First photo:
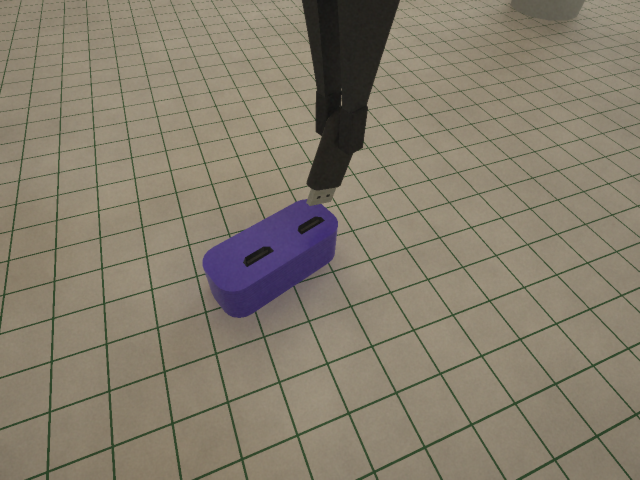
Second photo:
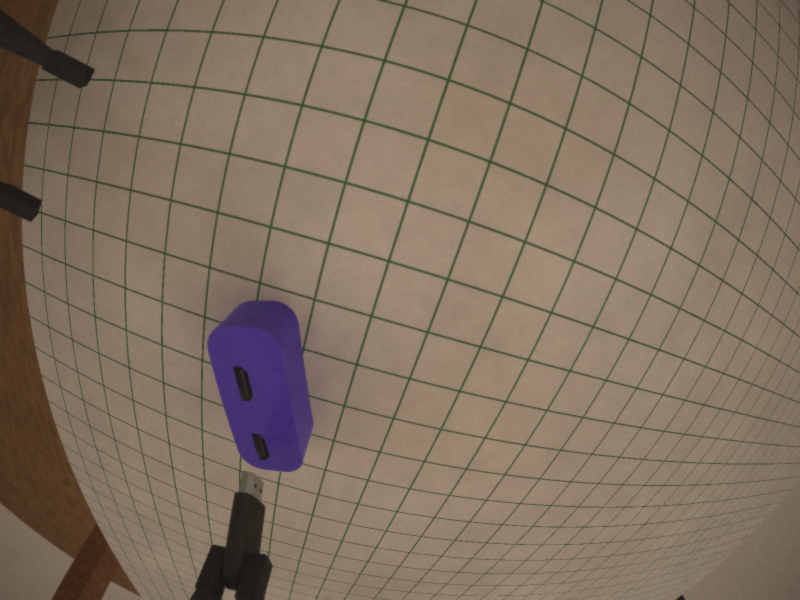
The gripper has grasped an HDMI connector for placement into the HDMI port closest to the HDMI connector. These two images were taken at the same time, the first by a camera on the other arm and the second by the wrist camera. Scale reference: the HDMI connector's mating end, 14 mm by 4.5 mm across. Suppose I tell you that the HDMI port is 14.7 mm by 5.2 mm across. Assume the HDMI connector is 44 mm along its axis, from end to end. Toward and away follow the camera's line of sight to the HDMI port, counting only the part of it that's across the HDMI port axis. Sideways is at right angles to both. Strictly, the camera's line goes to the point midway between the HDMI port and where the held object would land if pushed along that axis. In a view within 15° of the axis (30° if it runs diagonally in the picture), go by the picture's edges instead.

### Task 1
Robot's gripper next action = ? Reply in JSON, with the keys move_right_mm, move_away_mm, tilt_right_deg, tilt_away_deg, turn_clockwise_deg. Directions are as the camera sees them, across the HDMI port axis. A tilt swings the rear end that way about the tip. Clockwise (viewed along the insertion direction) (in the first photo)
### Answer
{"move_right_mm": -3.1, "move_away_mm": -2.8, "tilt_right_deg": -16, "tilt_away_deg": -16, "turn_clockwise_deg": 1}

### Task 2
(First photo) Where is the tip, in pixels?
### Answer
(317, 201)

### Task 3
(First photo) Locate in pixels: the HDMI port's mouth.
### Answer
(310, 224)

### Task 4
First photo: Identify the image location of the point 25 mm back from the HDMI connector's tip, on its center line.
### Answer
(335, 152)

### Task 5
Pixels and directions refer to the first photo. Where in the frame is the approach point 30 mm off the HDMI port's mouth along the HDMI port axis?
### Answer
(311, 176)

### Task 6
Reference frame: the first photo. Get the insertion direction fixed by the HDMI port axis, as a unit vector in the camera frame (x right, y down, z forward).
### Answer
[-0.03, 0.64, 0.77]

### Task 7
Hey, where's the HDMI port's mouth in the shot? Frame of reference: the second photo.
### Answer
(261, 447)

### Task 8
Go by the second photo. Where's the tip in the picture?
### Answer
(254, 477)

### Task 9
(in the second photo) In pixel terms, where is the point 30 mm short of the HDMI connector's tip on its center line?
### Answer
(243, 553)

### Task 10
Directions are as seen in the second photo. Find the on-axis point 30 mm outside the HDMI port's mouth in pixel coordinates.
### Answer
(237, 505)

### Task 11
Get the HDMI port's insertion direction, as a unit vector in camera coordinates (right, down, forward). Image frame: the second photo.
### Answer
[0.00, -0.36, 0.93]

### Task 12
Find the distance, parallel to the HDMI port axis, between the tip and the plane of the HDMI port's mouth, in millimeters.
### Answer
13 mm

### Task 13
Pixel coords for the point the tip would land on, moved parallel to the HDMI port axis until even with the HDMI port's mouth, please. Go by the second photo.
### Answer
(263, 454)

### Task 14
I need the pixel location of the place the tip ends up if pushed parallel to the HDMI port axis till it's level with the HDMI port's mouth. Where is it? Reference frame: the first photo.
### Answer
(316, 220)

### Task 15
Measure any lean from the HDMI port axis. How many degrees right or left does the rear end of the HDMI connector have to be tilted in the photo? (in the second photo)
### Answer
11° left.

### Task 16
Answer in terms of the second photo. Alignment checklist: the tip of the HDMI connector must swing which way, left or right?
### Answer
right
